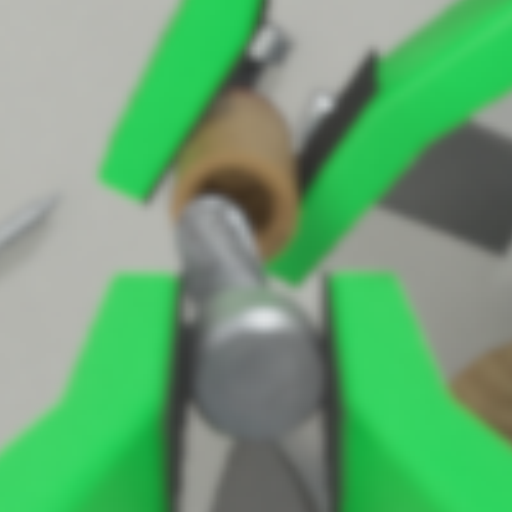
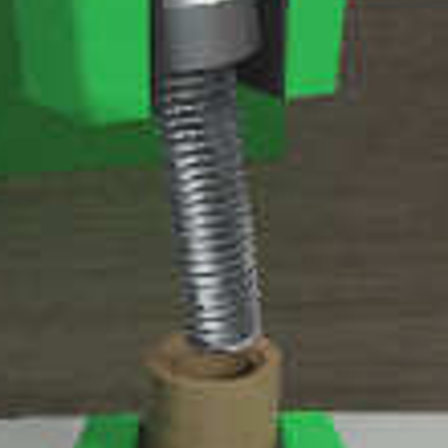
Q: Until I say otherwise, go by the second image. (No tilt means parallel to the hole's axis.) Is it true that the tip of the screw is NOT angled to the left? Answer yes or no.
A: yes
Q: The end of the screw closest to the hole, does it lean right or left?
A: It leans right.
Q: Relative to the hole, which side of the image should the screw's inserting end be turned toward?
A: Left
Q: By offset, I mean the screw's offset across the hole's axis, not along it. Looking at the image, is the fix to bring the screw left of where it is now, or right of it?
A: The fix is to bring it left.
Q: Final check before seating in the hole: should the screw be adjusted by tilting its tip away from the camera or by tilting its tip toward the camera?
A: It should be adjusted by tilting its tip 5° toward the camera.
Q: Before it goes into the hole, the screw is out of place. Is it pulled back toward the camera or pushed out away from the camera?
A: Pushed out
